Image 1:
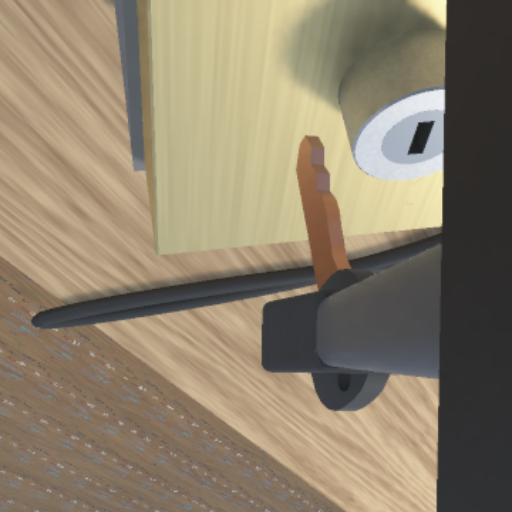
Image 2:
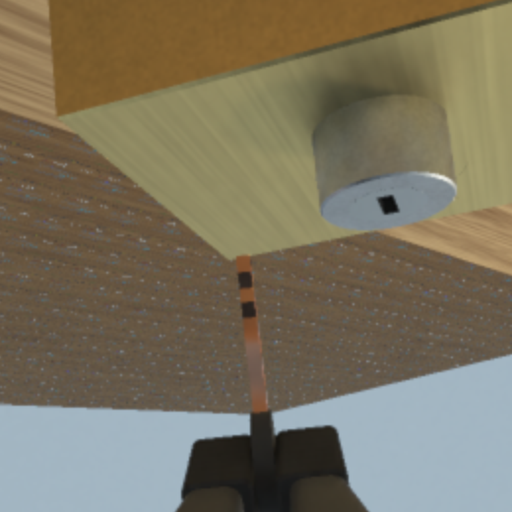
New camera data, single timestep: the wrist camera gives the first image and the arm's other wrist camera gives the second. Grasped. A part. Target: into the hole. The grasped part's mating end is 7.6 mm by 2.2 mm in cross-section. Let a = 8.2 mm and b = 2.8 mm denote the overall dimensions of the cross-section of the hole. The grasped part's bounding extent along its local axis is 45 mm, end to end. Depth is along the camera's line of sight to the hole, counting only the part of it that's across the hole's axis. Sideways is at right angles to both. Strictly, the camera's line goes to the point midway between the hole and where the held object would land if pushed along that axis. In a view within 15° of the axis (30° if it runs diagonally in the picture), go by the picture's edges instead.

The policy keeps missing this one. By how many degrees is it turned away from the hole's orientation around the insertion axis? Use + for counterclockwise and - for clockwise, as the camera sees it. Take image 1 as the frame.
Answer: -15°
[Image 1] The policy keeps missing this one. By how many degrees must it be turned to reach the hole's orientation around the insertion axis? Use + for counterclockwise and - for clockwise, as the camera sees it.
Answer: 15°
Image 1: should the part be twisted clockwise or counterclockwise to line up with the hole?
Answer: counterclockwise
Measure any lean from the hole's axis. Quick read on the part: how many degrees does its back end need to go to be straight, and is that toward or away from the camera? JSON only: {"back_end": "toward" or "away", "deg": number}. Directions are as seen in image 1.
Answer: {"back_end": "toward", "deg": 4}
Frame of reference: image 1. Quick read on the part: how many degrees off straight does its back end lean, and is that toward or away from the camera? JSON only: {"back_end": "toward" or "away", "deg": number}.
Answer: {"back_end": "away", "deg": 4}
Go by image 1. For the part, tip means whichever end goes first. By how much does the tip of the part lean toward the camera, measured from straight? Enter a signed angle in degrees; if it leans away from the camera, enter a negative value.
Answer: 4°
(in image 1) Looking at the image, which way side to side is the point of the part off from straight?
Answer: Right
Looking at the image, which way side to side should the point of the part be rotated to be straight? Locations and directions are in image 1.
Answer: Left
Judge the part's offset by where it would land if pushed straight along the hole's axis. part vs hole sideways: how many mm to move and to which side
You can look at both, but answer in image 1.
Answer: 17 mm, right
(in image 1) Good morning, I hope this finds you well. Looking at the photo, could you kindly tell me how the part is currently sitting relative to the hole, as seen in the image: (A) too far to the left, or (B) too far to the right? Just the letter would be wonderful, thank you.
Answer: A
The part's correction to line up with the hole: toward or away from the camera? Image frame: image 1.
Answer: Away
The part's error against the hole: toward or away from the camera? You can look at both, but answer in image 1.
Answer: Toward
